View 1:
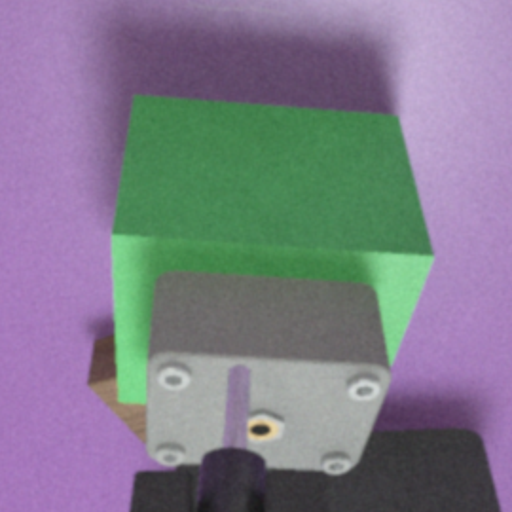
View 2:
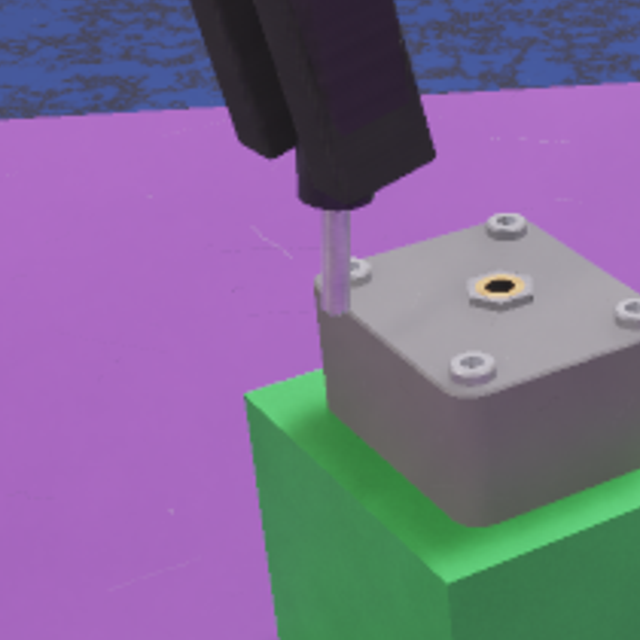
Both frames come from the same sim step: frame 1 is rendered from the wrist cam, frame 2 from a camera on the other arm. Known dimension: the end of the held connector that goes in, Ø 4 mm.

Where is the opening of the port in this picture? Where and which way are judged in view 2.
[500, 286]
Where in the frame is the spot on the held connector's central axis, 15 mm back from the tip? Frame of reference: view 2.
[335, 214]
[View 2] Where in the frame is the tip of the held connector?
[336, 310]
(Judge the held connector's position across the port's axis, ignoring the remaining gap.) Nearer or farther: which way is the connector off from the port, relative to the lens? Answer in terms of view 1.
Nearer
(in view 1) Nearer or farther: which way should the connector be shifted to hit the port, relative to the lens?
Farther
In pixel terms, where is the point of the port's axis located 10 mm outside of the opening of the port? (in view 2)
[496, 227]
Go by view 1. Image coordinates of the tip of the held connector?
[240, 369]
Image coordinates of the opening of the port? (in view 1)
[260, 429]
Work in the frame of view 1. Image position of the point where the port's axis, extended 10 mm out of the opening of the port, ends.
[261, 470]
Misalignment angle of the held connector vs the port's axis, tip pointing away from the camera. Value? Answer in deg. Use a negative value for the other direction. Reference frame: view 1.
-4
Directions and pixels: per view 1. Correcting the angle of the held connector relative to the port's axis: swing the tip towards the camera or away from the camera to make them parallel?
away
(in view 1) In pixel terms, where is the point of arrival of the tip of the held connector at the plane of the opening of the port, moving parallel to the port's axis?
[239, 332]
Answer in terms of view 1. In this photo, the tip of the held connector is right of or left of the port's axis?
left
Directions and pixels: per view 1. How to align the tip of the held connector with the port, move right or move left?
right
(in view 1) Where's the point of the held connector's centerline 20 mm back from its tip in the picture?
[233, 474]
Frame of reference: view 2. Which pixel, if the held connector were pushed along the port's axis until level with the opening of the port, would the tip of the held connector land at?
[341, 363]
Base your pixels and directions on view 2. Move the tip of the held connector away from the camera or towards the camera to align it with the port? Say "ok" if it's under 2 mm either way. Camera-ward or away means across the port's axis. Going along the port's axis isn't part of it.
away
